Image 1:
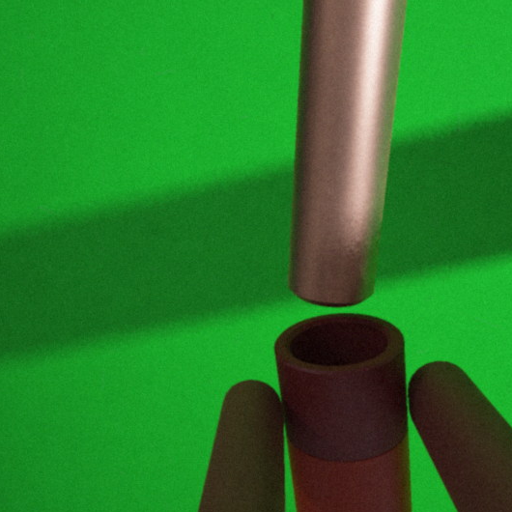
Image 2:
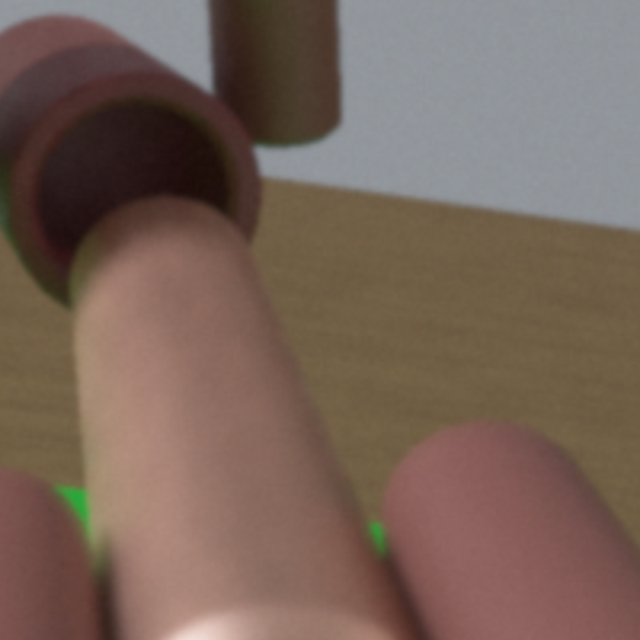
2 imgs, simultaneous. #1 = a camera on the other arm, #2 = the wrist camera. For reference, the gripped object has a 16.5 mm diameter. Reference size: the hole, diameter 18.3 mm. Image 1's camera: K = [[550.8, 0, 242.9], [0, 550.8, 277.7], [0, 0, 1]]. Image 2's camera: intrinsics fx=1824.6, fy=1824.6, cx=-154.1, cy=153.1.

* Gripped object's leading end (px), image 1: (329, 293)
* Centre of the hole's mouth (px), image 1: (337, 339)
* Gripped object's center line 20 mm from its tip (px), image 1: (338, 191)
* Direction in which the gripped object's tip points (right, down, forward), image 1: [-0.02, 0.94, 0.35]
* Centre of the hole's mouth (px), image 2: (135, 201)
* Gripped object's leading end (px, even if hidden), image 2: (162, 281)
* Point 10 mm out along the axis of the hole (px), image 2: (160, 227)
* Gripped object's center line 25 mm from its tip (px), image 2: (186, 378)
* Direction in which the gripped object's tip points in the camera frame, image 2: [0.09, -0.23, 0.97]
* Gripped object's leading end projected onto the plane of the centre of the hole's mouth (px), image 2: (144, 261)
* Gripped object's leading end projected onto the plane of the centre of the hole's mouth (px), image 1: (332, 325)

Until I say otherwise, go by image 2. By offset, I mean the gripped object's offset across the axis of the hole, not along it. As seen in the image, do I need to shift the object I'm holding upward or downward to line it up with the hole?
upward

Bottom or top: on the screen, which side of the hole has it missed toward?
bottom

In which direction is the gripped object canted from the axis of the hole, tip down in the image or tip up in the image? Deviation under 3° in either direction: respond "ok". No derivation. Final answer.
ok

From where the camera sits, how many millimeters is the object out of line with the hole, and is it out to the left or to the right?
1.1 mm, to the right

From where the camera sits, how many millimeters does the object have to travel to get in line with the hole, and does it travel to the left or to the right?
1.1 mm, to the left

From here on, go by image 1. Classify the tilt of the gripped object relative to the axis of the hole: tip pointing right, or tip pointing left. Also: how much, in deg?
9° left

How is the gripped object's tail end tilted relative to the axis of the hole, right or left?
Right
